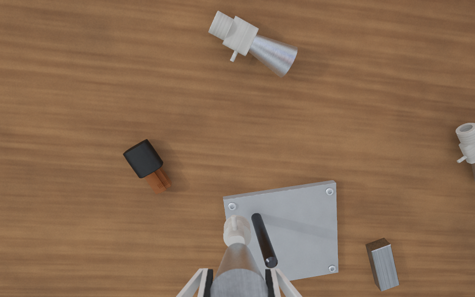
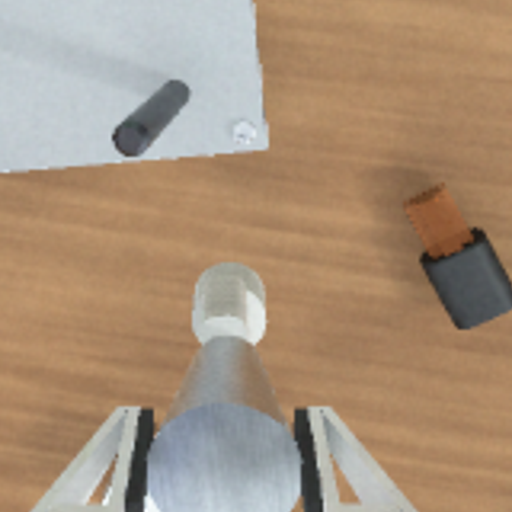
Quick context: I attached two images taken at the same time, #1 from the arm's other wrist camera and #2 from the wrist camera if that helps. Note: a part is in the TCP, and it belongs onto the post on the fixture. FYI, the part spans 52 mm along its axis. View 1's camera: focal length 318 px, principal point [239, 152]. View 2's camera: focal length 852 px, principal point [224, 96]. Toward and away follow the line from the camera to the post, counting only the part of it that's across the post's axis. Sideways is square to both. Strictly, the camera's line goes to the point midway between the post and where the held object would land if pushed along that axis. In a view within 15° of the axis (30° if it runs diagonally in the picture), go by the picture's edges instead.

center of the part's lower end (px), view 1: [237, 227]
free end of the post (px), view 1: [271, 264]
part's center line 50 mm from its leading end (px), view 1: [239, 291]
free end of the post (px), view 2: [129, 140]
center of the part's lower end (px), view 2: [229, 294]
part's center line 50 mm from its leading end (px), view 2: [224, 465]
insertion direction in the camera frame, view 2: [0.11, -0.17, 0.98]
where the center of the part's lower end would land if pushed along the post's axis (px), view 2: [233, 281]
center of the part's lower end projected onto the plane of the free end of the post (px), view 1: [235, 220]

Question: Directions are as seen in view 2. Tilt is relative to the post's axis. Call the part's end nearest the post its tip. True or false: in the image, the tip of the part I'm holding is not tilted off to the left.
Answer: False

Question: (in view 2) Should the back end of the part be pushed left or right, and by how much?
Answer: Left, 6°

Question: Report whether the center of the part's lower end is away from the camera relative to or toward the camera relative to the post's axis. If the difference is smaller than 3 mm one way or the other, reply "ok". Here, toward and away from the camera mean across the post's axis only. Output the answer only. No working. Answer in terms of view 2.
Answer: away

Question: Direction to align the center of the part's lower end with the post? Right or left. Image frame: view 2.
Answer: left
